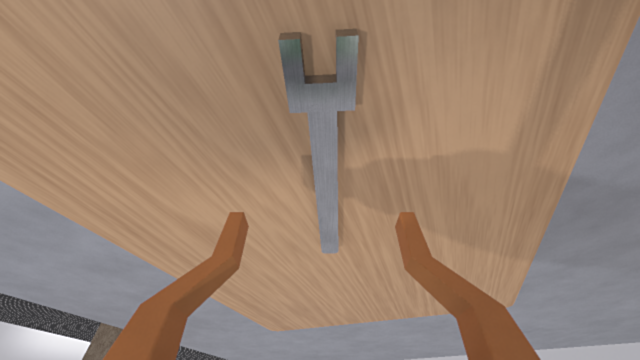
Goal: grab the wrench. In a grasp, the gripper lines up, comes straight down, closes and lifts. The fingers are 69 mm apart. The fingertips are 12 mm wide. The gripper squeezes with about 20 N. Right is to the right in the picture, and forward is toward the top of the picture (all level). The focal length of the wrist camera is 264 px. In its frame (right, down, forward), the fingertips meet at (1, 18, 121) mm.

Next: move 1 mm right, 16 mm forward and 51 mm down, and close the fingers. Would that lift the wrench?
Yes.

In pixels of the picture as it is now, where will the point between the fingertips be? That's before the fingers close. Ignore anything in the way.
(324, 125)

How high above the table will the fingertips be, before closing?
5 mm

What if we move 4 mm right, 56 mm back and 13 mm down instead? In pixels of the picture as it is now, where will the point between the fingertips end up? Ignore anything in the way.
(327, 253)

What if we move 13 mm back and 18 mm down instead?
(322, 206)

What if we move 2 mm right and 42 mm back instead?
(325, 262)

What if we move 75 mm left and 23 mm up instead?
(135, 265)

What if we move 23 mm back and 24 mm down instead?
(321, 208)

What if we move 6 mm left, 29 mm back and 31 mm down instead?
(311, 205)

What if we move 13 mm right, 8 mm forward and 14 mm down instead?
(350, 185)

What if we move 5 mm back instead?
(321, 225)
